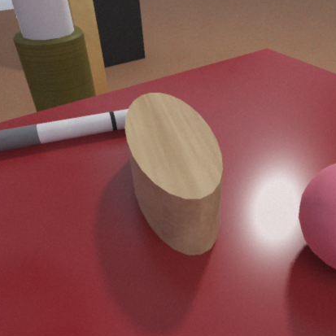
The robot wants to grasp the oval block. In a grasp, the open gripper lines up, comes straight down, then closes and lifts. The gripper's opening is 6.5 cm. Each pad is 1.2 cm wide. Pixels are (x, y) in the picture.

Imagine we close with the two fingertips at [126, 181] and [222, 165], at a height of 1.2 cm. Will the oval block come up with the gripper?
Yes
